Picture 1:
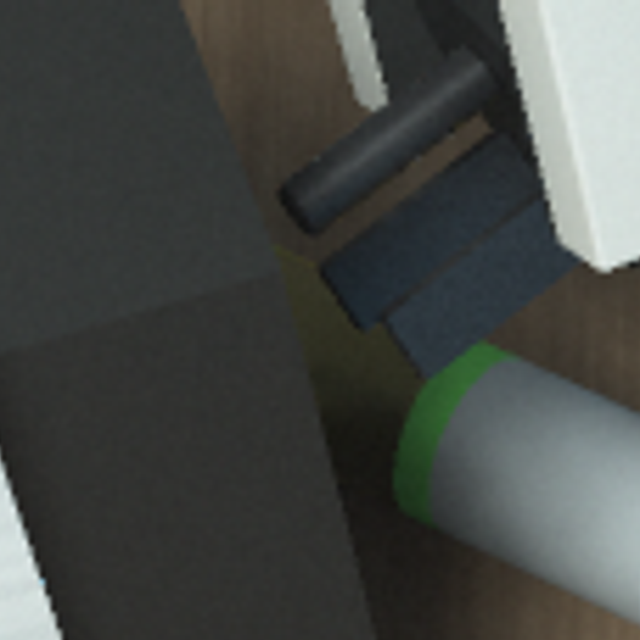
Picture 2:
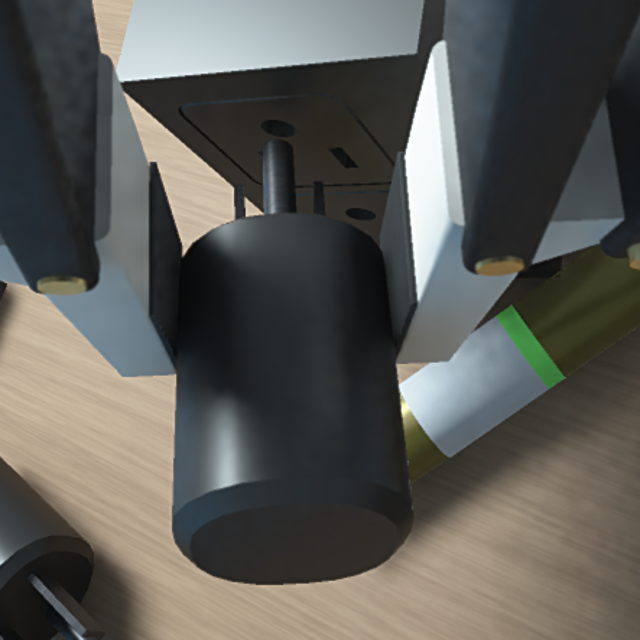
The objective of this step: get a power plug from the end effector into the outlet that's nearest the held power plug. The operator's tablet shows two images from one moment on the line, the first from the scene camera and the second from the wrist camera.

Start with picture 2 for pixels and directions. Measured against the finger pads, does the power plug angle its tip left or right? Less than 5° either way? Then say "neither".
neither

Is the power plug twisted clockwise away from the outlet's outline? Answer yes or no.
Yes

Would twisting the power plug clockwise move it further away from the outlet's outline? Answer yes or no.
Yes

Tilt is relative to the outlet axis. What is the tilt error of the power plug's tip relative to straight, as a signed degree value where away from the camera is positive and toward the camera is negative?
+19°

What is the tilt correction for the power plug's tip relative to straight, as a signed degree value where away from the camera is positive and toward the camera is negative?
-19°

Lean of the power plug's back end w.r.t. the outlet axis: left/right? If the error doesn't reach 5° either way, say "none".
right

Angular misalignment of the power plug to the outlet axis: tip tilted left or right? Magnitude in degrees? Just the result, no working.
10° left
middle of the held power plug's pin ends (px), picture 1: [333, 274]
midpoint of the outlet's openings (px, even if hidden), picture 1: [264, 289]
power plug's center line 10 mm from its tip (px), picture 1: [436, 195]
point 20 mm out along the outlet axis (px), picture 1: [515, 215]
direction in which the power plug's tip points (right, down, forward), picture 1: [-0.77, 0.63, -0.12]
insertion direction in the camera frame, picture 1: [-0.94, 0.31, -0.13]
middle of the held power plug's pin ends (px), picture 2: [278, 172]
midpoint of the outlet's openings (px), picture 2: [294, 145]
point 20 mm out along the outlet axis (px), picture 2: [273, 261]
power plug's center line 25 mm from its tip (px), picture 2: [284, 303]
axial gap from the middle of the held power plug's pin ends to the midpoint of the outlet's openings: 5.2 mm
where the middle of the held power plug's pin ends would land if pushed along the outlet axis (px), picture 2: [283, 143]
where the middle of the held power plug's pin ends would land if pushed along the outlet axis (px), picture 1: [267, 294]

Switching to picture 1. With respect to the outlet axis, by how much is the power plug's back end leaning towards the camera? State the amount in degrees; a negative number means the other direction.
-4

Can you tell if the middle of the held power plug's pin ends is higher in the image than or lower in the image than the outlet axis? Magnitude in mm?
0.4 mm lower

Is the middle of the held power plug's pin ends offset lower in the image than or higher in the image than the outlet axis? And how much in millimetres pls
0.4 mm lower
